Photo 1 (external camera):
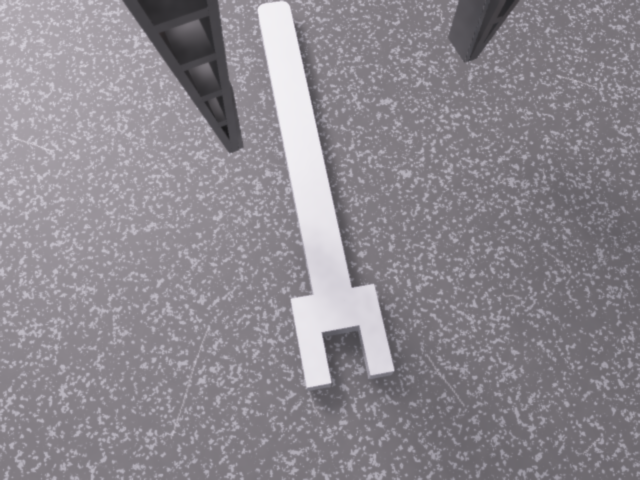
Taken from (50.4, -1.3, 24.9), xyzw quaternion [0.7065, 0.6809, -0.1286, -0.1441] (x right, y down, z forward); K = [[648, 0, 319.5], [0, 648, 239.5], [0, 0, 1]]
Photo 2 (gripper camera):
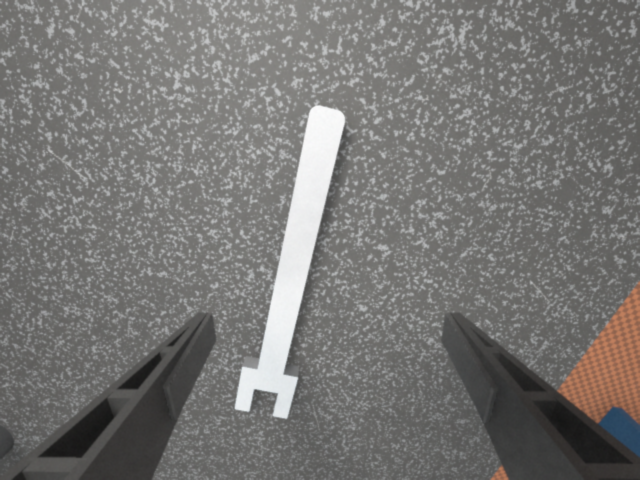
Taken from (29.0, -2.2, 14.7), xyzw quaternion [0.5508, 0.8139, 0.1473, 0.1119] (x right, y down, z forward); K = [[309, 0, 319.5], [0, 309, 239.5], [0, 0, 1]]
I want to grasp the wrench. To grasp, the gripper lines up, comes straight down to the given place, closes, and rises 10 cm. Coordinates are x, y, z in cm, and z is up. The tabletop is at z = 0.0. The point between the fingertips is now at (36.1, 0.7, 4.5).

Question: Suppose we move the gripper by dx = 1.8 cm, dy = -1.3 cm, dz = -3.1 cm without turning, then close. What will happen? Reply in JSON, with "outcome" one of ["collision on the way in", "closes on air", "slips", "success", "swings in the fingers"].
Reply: {"outcome": "closes on air"}
